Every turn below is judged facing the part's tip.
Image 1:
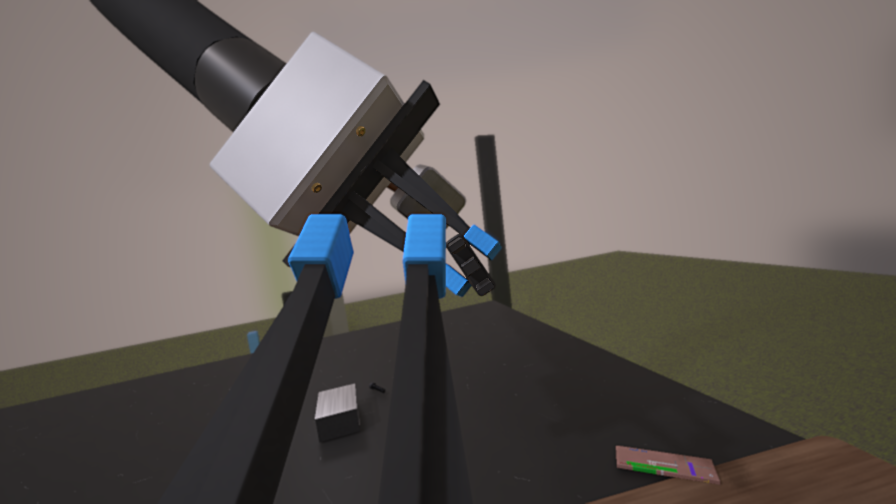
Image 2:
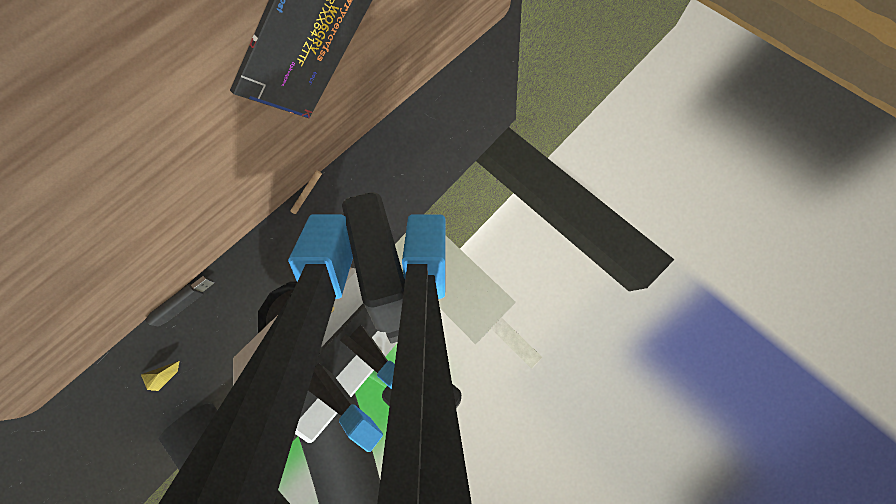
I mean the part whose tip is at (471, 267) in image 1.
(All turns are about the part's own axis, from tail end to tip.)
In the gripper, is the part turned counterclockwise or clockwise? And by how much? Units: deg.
18 degrees clockwise

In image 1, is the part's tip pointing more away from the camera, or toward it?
toward

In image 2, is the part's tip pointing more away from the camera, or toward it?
away
